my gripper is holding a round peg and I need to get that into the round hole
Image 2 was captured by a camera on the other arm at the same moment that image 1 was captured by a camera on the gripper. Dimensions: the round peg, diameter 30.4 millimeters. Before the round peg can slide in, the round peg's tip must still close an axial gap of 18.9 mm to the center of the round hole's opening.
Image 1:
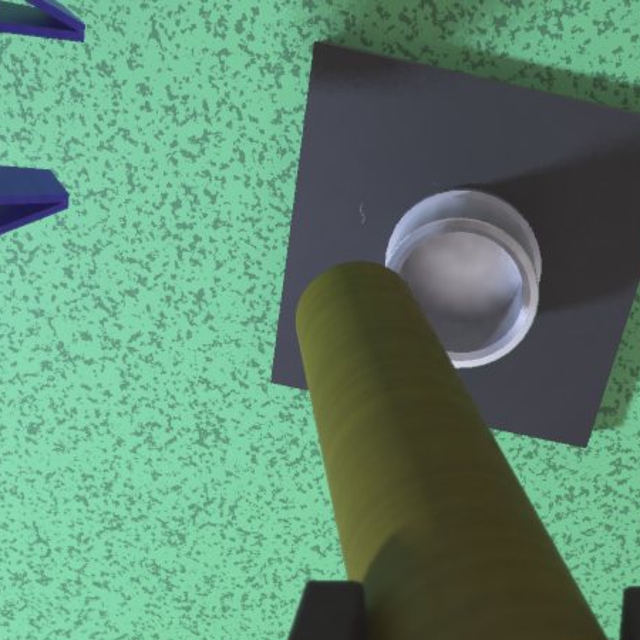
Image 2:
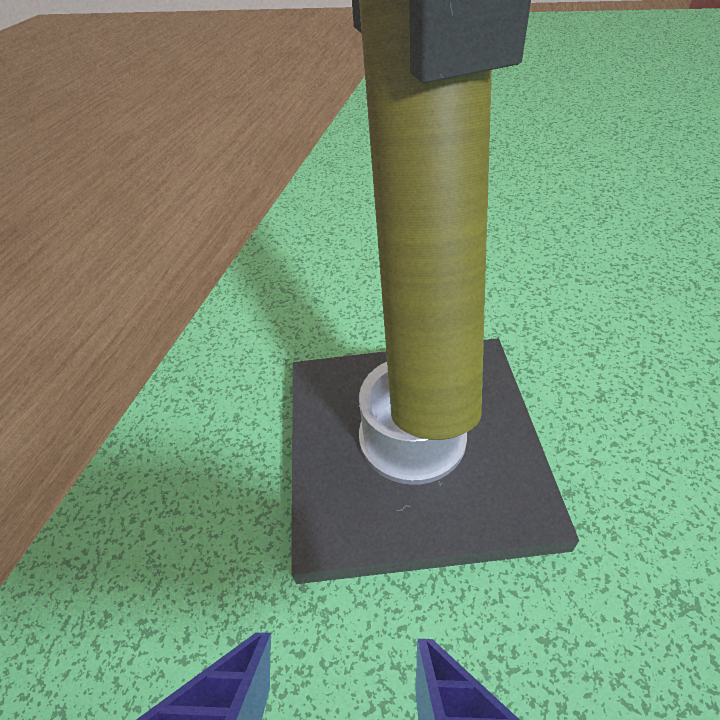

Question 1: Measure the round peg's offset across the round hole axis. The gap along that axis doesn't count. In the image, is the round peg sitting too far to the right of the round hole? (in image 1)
No
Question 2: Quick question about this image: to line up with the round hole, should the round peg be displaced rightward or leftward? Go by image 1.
It should be displaced rightward.
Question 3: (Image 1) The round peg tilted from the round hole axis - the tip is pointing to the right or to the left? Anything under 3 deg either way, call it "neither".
Left
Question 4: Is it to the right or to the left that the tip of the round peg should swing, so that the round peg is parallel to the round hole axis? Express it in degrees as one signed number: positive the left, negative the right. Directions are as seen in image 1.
-18
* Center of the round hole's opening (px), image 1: (459, 296)
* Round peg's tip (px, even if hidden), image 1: (356, 315)
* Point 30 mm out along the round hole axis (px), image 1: (453, 338)
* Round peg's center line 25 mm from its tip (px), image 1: (373, 360)
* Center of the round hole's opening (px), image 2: (412, 395)
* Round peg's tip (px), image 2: (435, 415)
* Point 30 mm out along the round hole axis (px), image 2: (412, 343)
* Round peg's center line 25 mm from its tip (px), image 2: (434, 351)
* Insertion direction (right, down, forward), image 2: [0.08, 0.68, 0.73]
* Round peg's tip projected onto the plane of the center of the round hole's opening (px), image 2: (433, 446)
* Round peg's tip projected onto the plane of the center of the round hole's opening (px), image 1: (367, 290)
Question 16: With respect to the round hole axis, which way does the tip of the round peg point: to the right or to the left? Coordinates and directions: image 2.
Right
